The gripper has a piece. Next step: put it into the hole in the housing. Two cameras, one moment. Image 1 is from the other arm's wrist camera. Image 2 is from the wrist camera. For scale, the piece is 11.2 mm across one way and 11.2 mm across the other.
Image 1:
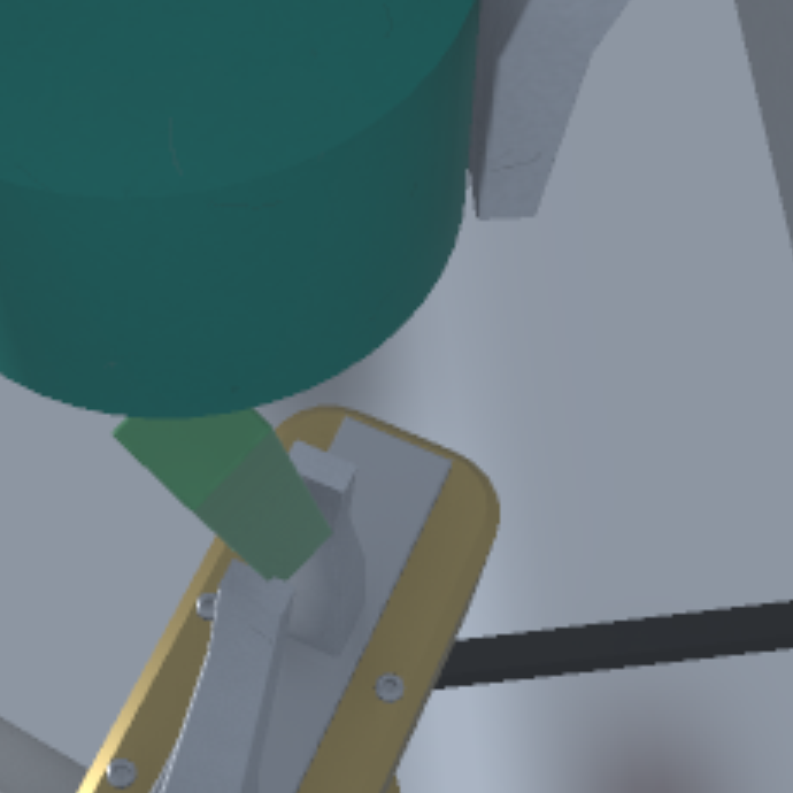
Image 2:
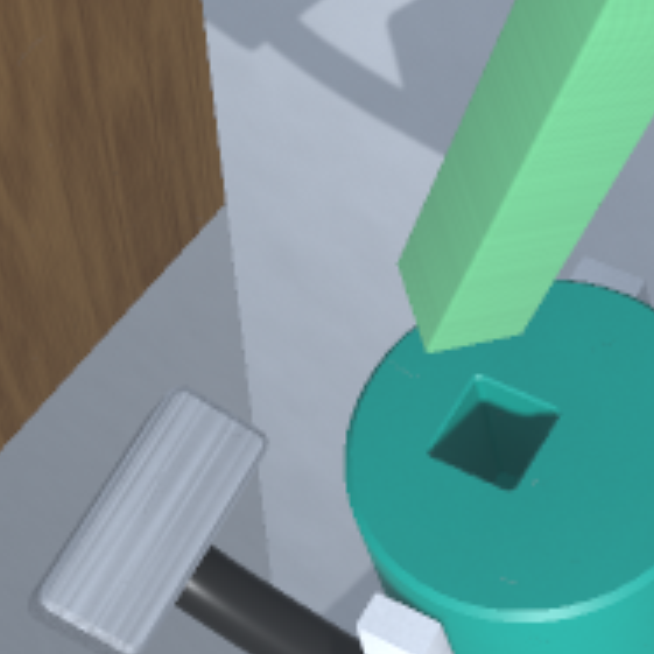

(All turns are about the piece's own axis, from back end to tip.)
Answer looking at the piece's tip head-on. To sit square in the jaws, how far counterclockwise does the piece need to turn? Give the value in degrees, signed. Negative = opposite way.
20
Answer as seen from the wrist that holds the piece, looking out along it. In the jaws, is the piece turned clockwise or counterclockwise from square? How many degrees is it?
counterclockwise, 20°
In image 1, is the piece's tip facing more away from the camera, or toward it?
toward
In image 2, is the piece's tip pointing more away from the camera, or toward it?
away
